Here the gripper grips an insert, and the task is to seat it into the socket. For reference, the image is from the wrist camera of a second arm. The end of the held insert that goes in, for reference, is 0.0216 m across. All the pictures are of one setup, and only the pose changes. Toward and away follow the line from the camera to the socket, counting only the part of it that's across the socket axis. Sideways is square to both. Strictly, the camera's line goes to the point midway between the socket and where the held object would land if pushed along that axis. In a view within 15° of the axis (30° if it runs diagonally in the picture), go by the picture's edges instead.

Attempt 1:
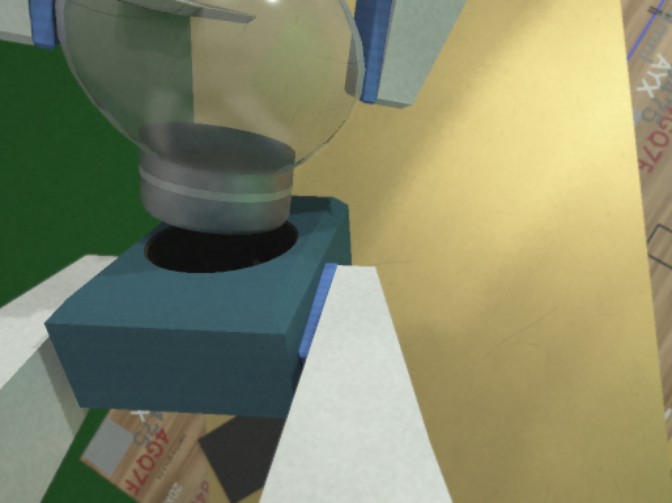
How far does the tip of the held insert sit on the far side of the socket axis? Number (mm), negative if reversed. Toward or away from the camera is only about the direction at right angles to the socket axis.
4

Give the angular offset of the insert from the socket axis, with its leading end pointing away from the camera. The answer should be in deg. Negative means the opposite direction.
0
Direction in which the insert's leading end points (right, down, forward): [-0.21, 0.87, 0.45]
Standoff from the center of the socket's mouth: 3 mm

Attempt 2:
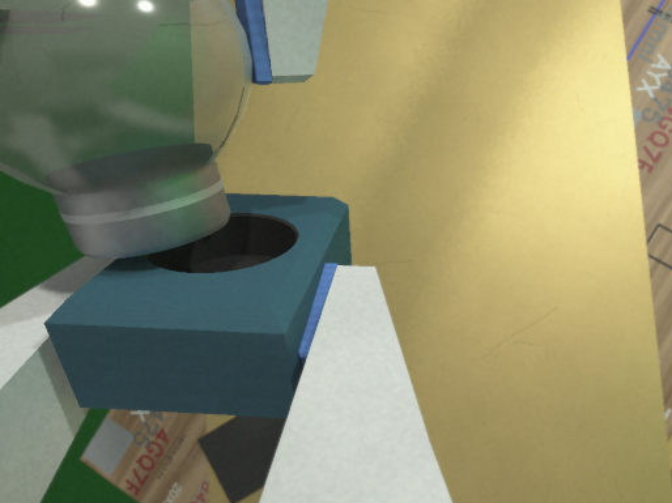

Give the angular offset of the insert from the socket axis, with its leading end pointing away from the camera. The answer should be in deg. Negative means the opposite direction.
-7

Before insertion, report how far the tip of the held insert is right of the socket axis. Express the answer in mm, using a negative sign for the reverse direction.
-9
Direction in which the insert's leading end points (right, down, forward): [0.12, 0.88, 0.46]
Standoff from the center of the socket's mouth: 2 mm

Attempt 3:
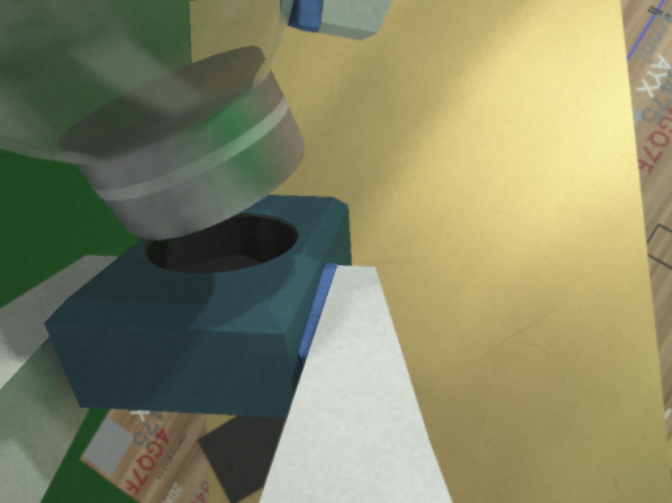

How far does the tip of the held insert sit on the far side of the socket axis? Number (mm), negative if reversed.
-19

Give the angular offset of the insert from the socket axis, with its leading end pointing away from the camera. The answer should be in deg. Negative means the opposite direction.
1

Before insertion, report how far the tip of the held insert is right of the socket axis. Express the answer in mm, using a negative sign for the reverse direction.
1
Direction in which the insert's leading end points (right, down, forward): [0.31, 0.72, 0.62]
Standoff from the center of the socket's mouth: 14 mm
